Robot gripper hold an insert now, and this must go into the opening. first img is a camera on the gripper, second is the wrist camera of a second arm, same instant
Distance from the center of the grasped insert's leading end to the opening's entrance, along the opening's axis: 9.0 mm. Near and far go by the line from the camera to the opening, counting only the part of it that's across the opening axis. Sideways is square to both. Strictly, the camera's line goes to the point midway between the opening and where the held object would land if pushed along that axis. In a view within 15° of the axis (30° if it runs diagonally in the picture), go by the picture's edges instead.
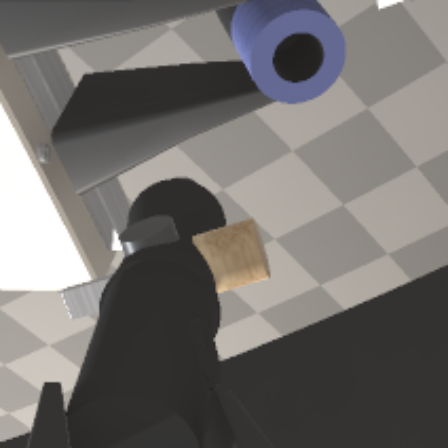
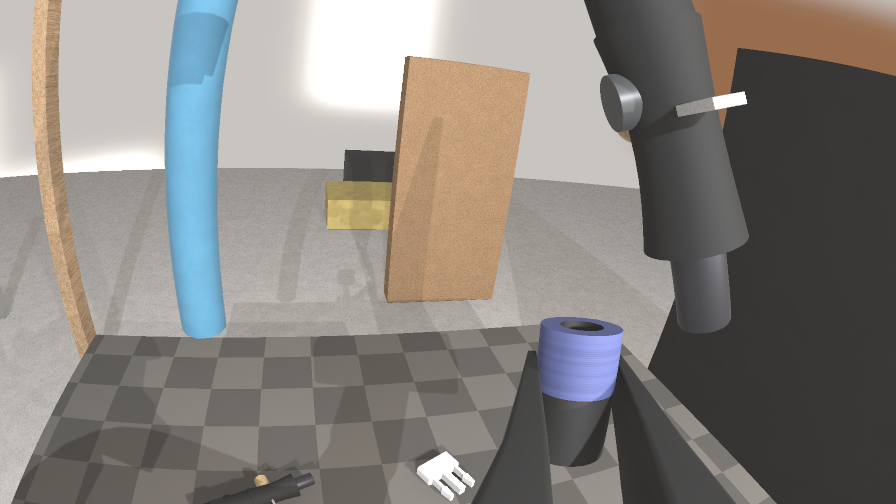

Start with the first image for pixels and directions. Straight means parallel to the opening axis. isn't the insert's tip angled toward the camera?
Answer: no
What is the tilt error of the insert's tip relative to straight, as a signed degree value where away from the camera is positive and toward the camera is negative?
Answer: +19°
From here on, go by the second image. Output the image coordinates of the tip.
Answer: (704, 321)
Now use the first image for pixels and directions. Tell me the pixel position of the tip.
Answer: (181, 200)
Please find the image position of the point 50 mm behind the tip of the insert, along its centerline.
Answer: (161, 306)
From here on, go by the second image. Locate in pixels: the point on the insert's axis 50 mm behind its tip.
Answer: (652, 43)
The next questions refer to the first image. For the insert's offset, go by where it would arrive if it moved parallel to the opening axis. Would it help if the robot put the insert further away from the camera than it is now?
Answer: No
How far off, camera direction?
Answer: 12.8 mm too far from the camera.
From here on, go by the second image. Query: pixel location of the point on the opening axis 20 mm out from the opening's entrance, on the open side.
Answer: (589, 246)
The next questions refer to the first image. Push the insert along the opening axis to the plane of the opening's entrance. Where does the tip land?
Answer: (174, 176)
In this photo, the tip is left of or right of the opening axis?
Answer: Left
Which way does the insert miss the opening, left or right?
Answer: left
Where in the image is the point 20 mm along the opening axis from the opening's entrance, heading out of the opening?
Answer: (329, 104)
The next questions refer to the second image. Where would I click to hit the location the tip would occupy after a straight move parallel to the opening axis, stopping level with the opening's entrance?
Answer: (696, 367)
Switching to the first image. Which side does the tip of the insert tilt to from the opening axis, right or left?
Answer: Right
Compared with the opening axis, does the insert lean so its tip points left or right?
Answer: Right
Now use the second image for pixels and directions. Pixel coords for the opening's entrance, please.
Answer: (582, 325)
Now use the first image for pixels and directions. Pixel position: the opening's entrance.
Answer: (298, 57)
